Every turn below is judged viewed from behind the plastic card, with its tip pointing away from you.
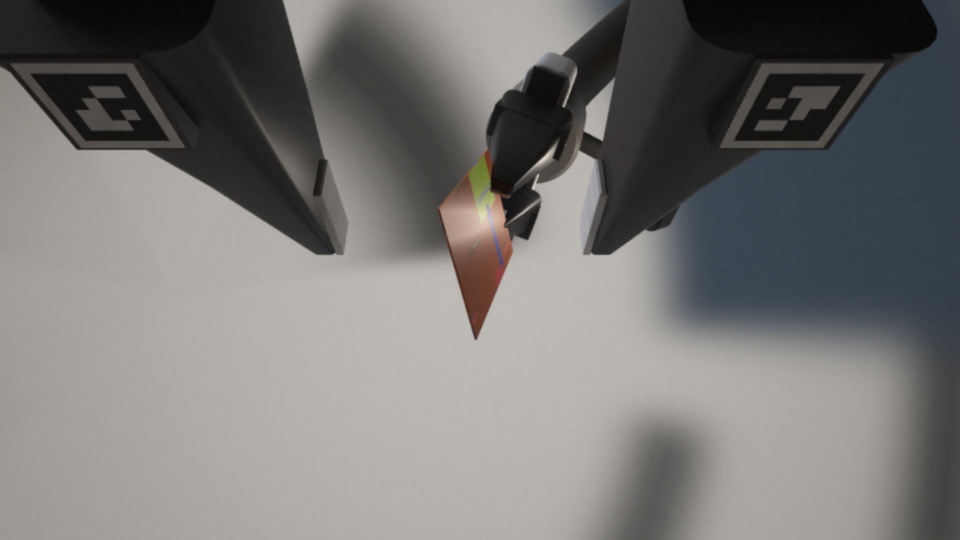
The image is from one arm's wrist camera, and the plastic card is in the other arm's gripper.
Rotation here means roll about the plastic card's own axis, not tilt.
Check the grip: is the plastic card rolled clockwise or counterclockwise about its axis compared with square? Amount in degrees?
clockwise, 32°
